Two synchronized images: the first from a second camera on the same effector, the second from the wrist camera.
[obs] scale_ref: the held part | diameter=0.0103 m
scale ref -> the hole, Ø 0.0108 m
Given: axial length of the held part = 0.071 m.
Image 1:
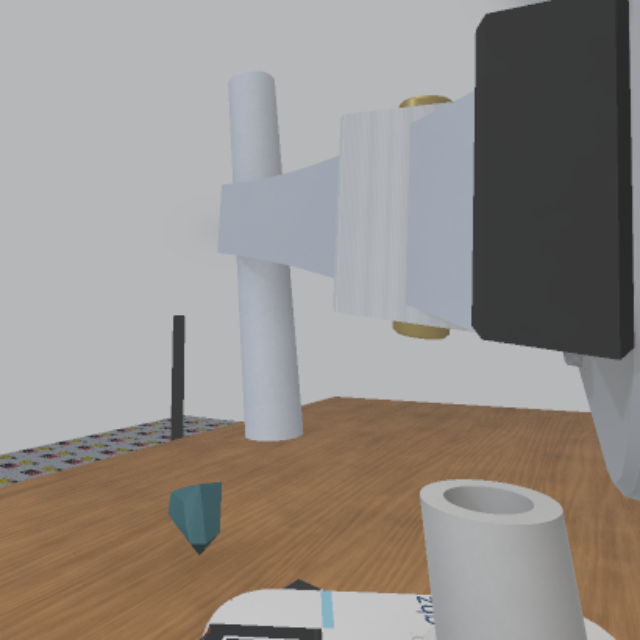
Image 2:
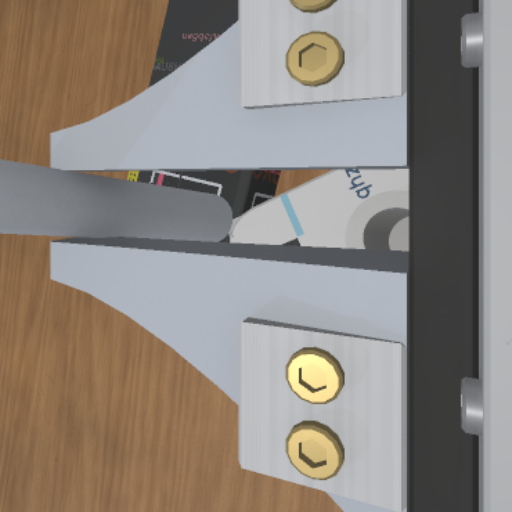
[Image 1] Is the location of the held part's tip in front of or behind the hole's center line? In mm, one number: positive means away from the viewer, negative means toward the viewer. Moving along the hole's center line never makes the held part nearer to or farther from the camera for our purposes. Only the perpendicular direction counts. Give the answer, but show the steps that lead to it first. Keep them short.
Image 1: tip at [274, 434], hole at [487, 499]
Image 2: tip at [210, 218], hole at [396, 238]
Let g be the gap along the axis, d the offset away from image 1's camera, and s the offset to the right in image 1
s ≈ -30.7 mm
In image 1 it looks 6.4 mm out along the axis: 0.96 g + 0.27 d + 0.06 s = 6.4
In image 2 it looks 2.1 mm across the axis (down is positive): -0.89 d - 0.46 s = 2.1
Solving: g = 4.8 mm, d = 13.5 mm
Answer: +13.5

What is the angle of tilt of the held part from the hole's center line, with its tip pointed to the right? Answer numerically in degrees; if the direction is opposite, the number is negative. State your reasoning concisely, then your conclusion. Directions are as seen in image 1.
Tip at [274, 434]
50 mm back along its center line: [257, 169]
If it were straight, that would be at [264, 169]
The difference has a component of 7.2 px to the left
At about 4.74 px/mm, that's 7.2 / 4.74 = 1.5 mm
Its back end leans asin(1.5 / 50) = 2° that way, so its tip points to the right
Answer: +2
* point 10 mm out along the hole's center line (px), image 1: [474, 416]
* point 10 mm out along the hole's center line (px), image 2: [379, 235]
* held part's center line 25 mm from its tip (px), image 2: [135, 210]
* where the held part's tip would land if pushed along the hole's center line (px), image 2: [221, 220]
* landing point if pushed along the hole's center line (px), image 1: [275, 463]

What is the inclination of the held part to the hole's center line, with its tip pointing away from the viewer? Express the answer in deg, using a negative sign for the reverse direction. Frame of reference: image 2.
-1

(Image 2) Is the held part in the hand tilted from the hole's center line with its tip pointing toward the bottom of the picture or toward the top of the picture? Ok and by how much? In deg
up, 1 deg

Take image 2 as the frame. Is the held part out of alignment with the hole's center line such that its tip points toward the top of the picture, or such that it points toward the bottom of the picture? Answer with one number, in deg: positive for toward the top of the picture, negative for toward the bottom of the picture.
+1
